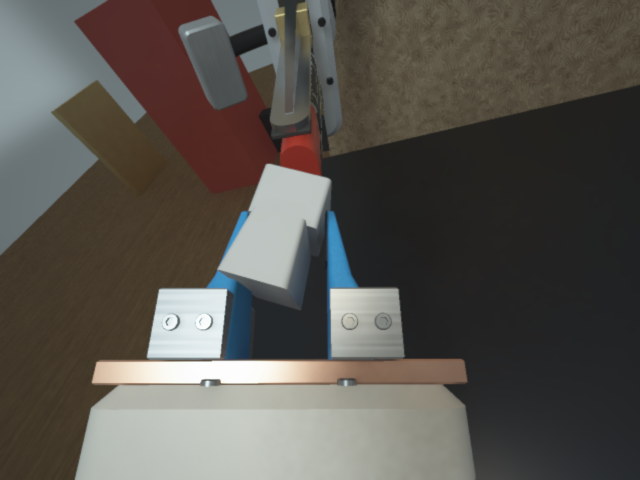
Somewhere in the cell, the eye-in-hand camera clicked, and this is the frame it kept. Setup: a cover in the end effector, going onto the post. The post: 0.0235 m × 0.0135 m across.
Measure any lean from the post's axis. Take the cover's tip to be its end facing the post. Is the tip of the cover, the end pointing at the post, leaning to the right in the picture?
Yes

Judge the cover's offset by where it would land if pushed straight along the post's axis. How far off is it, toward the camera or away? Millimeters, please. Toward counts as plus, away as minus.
-0.7 mm

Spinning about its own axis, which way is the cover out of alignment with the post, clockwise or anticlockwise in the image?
It's out clockwise.

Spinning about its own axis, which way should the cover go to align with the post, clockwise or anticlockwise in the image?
It should go anticlockwise.

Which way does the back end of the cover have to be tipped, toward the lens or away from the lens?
Toward the lens

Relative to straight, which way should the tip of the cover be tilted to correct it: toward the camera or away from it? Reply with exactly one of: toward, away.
away
